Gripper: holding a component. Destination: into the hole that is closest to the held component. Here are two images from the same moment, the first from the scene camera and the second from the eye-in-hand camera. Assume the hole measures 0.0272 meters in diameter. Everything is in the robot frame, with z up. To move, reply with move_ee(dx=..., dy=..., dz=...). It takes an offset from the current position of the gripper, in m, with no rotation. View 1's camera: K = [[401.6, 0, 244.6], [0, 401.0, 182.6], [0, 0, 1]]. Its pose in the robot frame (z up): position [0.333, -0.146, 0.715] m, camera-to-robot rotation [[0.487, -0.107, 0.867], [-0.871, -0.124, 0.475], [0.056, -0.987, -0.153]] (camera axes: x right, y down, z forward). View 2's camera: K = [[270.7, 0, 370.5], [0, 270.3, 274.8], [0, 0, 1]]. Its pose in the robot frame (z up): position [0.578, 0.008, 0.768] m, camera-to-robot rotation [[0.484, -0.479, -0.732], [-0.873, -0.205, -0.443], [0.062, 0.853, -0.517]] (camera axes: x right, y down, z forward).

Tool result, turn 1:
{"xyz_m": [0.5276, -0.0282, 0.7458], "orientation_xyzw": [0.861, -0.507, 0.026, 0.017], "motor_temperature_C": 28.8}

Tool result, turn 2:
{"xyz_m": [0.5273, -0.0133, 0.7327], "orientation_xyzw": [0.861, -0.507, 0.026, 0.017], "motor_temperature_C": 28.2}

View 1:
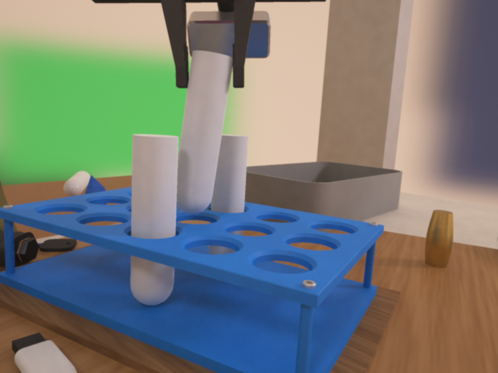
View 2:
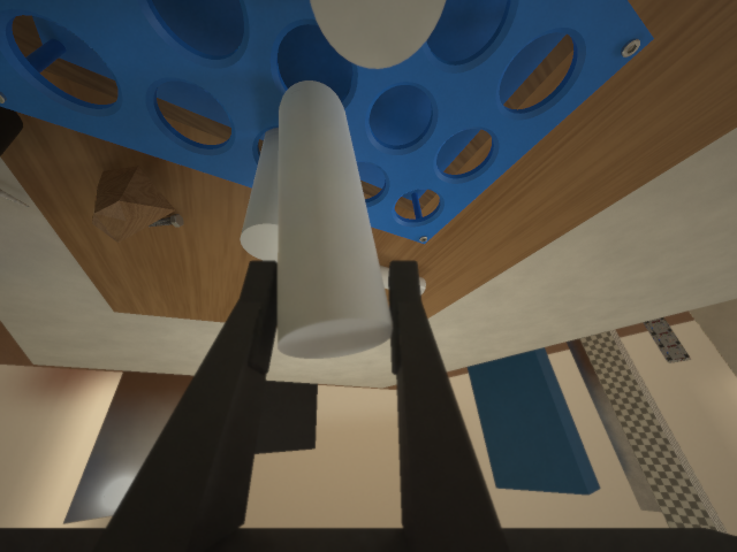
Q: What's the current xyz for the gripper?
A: [0.5273, -0.0133, 0.7327]

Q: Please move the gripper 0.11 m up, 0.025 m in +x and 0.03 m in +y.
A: move_ee(dx=0.0250, dy=0.0300, dz=0.1100)
